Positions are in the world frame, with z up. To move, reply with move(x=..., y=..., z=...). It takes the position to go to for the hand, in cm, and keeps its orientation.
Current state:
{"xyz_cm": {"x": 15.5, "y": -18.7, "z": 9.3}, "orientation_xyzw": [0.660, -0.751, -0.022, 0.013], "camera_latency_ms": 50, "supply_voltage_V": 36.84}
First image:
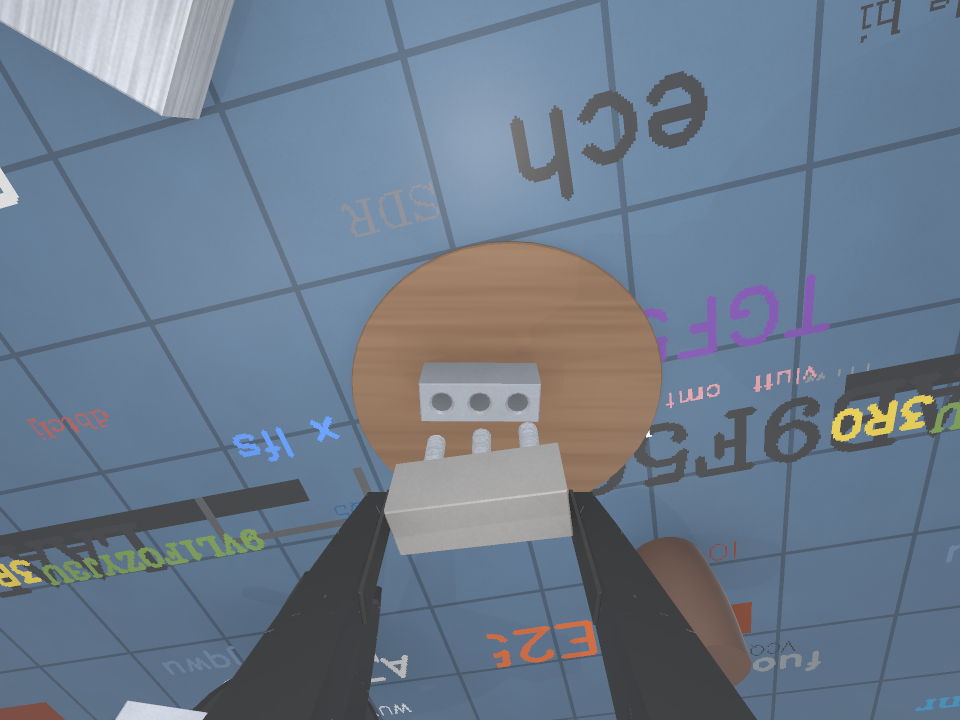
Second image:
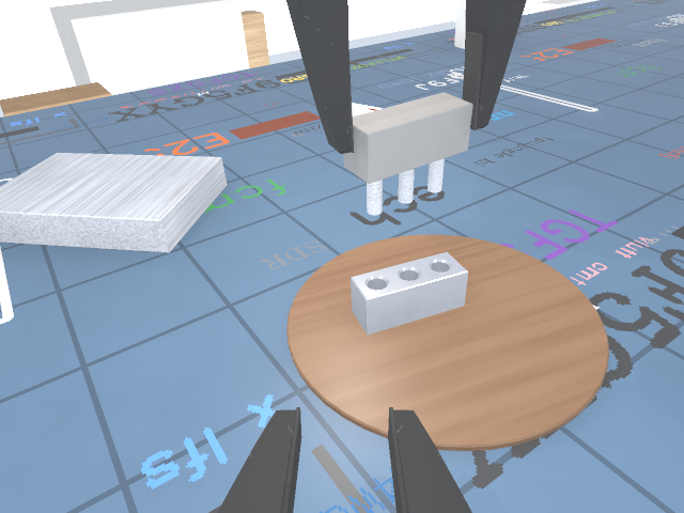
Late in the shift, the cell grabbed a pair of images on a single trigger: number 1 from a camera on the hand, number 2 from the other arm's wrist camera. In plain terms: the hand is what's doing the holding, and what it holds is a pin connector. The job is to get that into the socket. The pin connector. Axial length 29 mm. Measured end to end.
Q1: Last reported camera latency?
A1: 50 ms
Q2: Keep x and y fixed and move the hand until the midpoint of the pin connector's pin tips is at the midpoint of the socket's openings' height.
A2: move(x=15.5, y=-18.7, z=6.8)
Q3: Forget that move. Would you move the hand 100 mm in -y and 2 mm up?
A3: move(x=15.5, y=-28.7, z=9.5)
